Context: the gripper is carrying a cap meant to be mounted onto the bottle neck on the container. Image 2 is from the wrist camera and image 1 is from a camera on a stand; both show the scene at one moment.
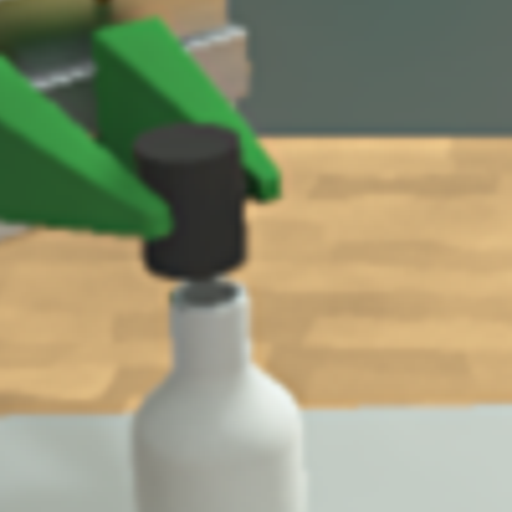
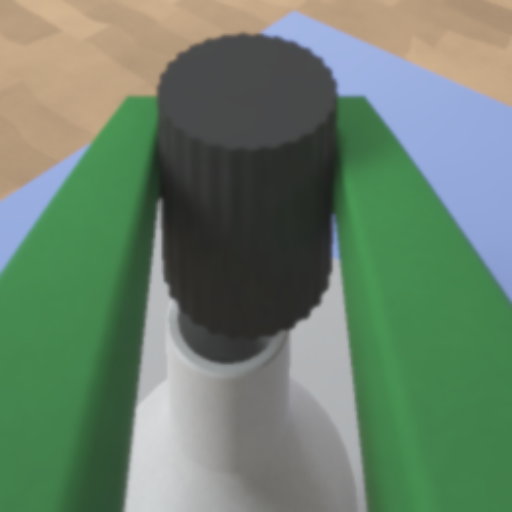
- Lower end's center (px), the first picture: (195, 259)
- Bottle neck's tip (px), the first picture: (207, 293)
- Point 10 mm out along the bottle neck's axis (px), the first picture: (204, 247)
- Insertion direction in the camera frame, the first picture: [0.04, 0.96, 0.28]
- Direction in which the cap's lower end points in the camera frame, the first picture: [0.05, 0.96, 0.26]
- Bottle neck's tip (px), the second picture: (228, 314)
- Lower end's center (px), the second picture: (247, 259)
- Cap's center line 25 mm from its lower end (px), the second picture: (247, 86)
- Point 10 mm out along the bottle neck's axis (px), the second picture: (228, 249)
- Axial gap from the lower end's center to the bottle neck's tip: 8.1 mm
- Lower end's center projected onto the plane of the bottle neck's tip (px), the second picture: (247, 311)
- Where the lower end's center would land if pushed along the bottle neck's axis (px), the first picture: (198, 297)
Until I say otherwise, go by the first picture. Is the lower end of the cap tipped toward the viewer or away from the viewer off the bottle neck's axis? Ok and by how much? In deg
Toward, 1°
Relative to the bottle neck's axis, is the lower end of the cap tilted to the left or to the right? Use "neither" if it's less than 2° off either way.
neither
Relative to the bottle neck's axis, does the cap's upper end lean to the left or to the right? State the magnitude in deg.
Left, 1°
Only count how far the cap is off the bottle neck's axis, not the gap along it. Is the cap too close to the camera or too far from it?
Too close
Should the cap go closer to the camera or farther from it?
Farther
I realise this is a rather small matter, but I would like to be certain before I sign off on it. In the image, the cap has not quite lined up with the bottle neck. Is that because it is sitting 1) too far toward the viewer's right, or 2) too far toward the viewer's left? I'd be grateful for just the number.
2
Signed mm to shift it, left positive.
-1.9 mm
